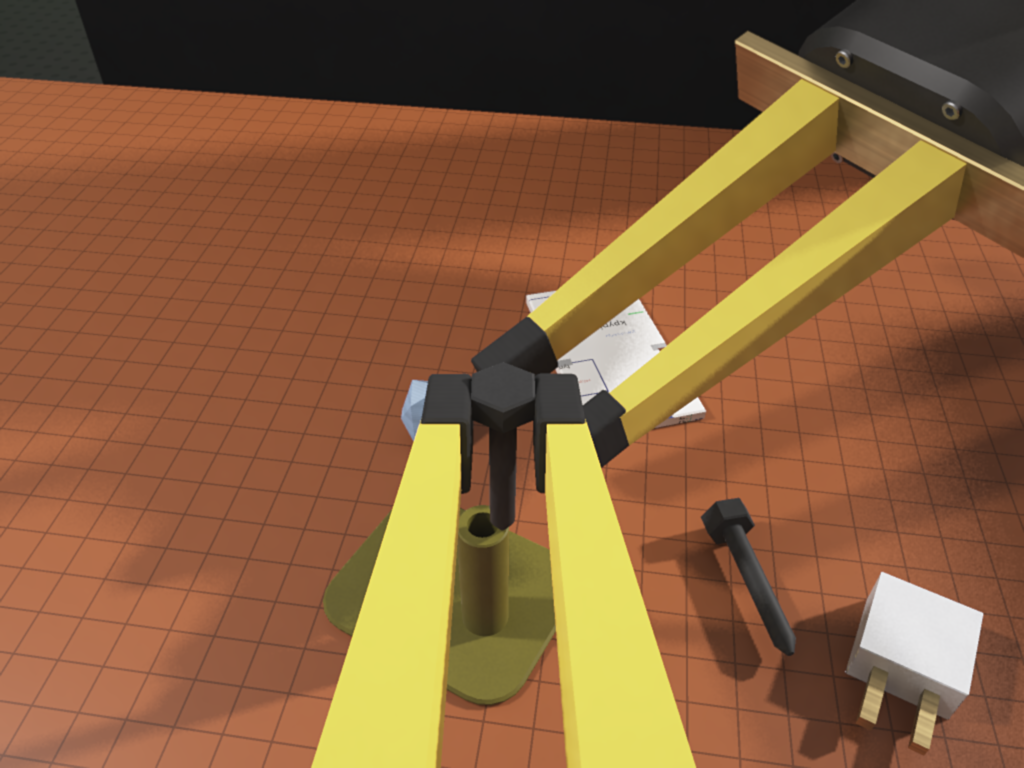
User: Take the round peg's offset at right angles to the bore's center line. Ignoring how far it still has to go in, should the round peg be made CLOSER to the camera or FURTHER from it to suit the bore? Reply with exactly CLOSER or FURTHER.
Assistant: FURTHER
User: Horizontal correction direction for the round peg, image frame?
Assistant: left
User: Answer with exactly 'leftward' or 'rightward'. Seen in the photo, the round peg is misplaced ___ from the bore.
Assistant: rightward
